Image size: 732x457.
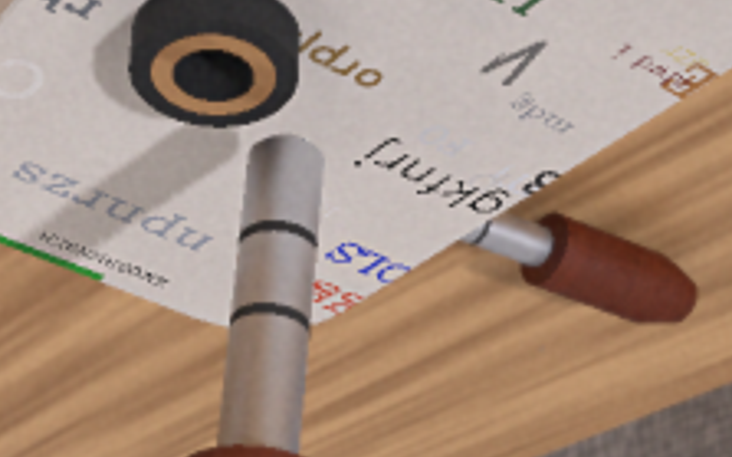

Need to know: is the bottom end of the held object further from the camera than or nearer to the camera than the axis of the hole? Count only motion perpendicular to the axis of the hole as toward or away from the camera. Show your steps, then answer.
Leading end at (287, 149), hole at (213, 75)
Gap along the axis ≈ 2.9 mm
Pushed straight in, it lands at (288, 120)
Its miss has a component of 40.6 px further from the camera
Scale that way ≈ 7.63 px/mm
Offset = 40.6 / 7.63 = 5.3 mm
So: further

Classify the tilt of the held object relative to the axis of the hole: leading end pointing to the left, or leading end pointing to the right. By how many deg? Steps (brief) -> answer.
Leading end at (287, 149)
20 mm back along its center line: (266, 362)
If it were straight, that would be at (277, 364)
The difference has a component of 11.5 px to the left
At about 12.85 px/mm, that's 11.5 / 12.85 = 0.9 mm
Its rear end leans asin(0.9 / 20) = 3° that way, so its leading end points to the right
So: right, 3°
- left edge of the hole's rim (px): (171, 73)
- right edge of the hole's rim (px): (255, 78)
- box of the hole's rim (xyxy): [172, 48, 255, 101]
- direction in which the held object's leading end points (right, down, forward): [0.10, -0.92, 0.39]
